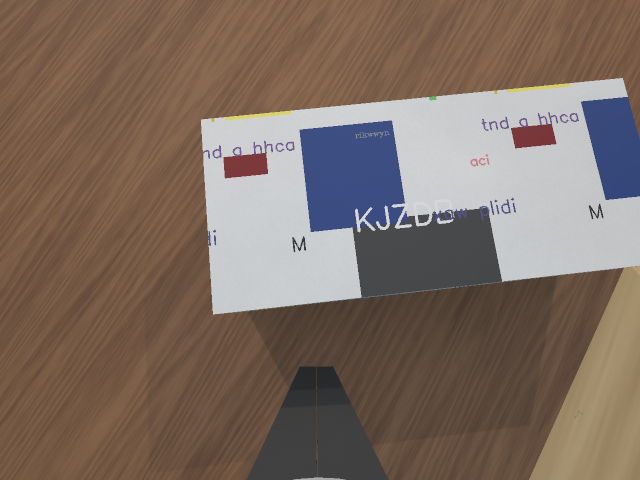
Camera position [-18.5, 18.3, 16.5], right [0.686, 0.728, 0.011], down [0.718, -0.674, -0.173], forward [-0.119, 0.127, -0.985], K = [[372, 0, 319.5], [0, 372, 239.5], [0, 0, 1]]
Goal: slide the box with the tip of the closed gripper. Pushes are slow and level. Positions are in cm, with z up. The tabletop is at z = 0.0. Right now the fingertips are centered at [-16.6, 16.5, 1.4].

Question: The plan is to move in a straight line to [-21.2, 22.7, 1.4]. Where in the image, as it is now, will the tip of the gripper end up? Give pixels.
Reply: [348, 185]

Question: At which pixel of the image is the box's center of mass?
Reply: [409, 210]

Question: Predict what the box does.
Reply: It slides, and turns clockwise by about 30° (seen from above).
